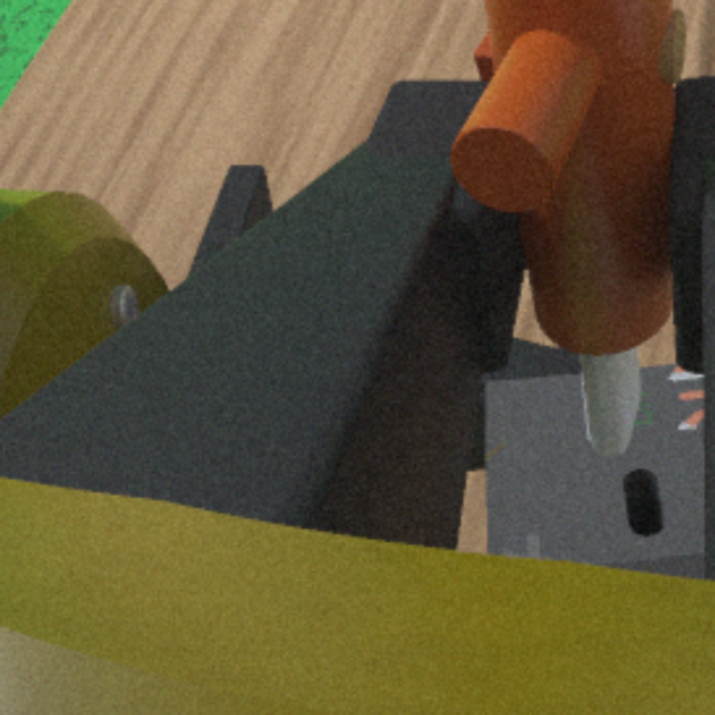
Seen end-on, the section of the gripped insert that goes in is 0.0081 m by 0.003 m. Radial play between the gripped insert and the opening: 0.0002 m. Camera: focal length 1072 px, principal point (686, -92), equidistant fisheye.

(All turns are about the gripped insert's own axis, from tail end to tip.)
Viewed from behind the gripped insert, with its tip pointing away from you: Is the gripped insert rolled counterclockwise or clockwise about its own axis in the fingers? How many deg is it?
Clockwise, 9°

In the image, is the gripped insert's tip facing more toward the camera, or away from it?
Away
